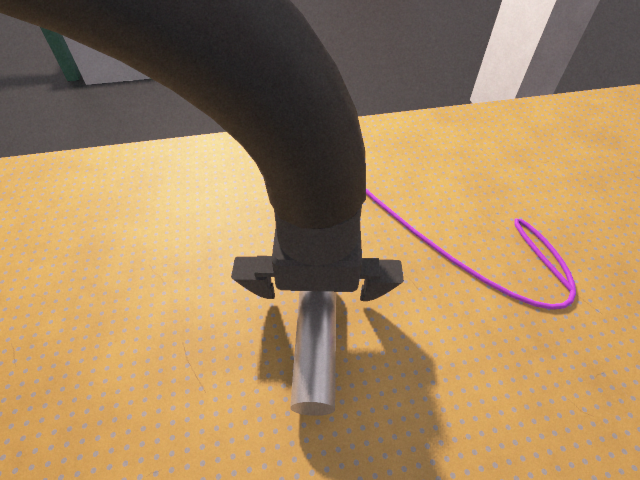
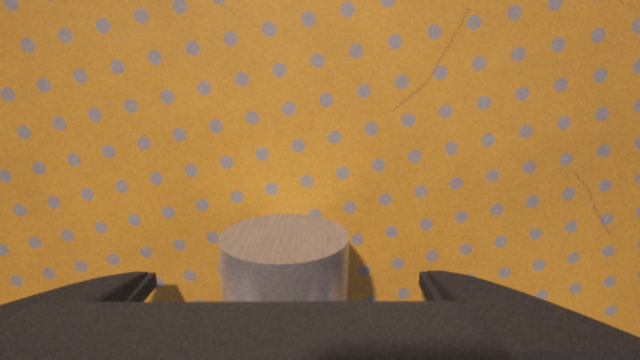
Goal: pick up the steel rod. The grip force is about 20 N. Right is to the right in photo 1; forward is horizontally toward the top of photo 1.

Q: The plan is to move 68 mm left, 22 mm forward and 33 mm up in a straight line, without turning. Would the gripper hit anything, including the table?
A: Yes.
